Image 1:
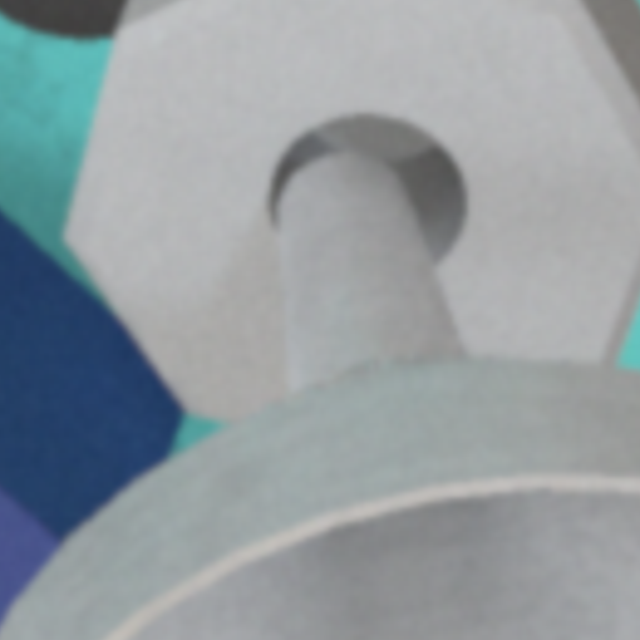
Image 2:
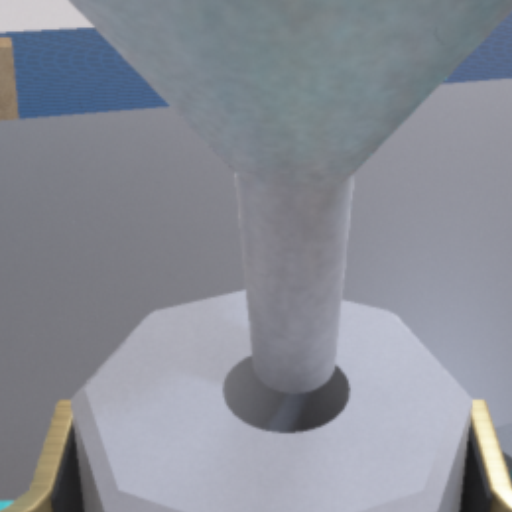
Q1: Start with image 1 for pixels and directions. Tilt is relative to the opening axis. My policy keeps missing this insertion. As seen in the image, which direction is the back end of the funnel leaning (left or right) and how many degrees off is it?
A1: Right, 9 degrees

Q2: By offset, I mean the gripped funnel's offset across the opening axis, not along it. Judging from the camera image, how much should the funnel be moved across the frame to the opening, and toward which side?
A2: 1.9 mm toward the right

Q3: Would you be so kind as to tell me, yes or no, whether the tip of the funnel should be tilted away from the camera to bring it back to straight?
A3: No
